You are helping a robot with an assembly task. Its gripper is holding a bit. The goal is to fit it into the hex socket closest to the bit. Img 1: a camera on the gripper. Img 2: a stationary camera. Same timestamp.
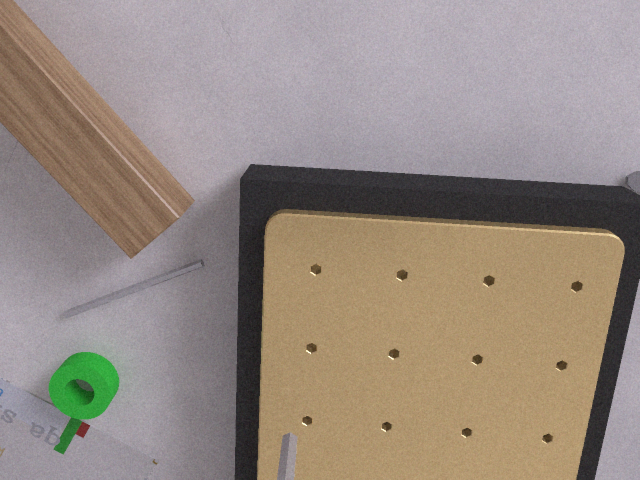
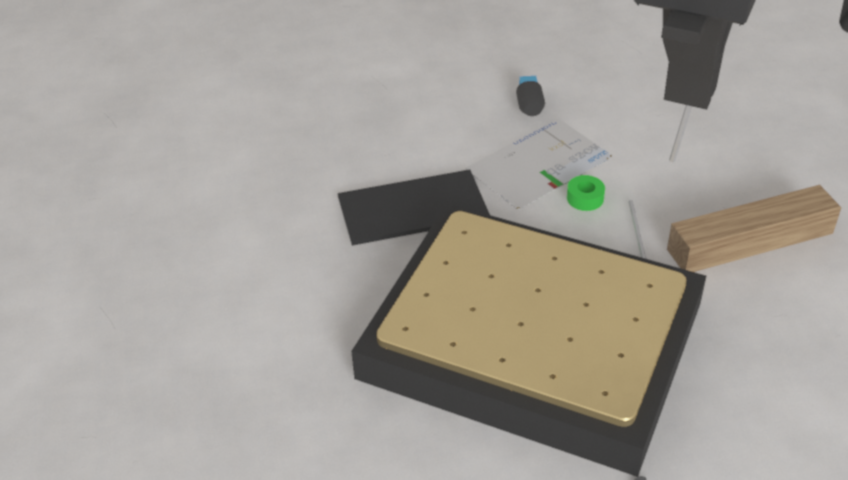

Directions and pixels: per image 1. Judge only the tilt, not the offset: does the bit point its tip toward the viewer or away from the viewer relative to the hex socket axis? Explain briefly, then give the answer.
If it were straight, the bit would be seen about 36° from end-on
It's seen about 30° from end-on
Its tail end leans 36 - 30 = 6° toward the viewer, so its tip points away from the viewer
Final answer: Away
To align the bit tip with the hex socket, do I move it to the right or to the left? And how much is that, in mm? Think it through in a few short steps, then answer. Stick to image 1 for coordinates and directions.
Tip at (289, 439), hex socket at (316, 269)
Gap along the axis ≈ 89.4 mm
Pushed straight in, it lands at (311, 268)
Its miss has a component of 4.1 px to the left
Scale that way ≈ 3.12 px/mm
Offset = 4.1 / 3.12 = 1.3 mm
Final answer: 1.3 mm right
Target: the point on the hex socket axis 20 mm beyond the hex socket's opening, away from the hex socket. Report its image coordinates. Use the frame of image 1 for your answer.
(313, 294)
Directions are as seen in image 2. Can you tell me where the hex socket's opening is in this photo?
(649, 285)
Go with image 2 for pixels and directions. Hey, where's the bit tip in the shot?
(671, 160)
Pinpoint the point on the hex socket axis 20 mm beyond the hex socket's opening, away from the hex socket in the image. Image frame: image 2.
(654, 260)
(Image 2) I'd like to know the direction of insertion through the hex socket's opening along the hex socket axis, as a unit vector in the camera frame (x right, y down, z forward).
[0.03, 0.72, 0.69]
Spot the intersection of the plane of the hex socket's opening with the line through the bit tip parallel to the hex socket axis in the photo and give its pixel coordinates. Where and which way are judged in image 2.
(650, 284)
